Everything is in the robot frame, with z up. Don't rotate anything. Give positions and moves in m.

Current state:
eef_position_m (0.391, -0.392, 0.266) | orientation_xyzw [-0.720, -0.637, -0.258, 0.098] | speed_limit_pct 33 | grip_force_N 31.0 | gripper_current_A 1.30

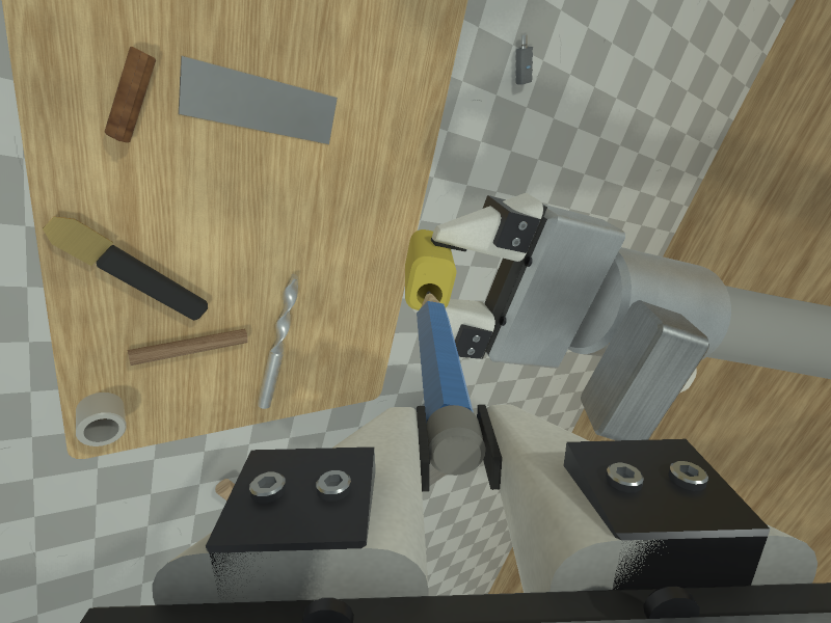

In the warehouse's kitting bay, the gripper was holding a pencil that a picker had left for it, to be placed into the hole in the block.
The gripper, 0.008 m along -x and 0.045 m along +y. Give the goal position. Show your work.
Now at (0.391, -0.392, 0.266)
Move by (-0.008, 0.045, 0.000)
x: 0.391 - 0.008 = 0.383
y: -0.392 + 0.045 = -0.347
z: 0.266 + 0.000 = 0.266
=> (0.383, -0.347, 0.266)
